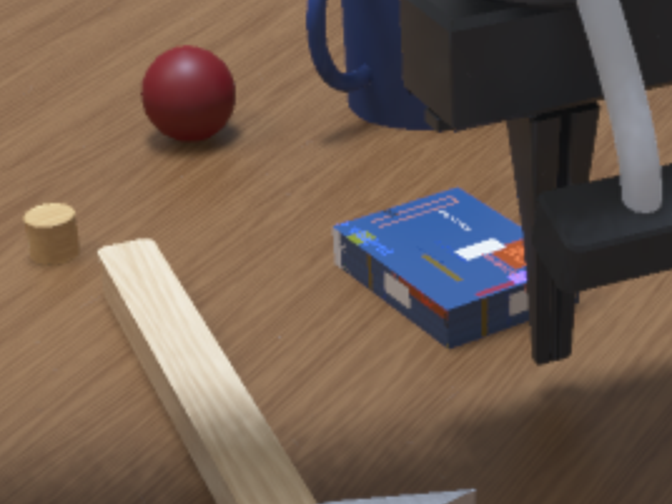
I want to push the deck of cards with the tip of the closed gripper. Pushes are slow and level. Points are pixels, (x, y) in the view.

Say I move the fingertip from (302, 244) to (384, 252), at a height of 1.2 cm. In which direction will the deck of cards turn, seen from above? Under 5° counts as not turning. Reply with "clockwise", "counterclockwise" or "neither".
clockwise
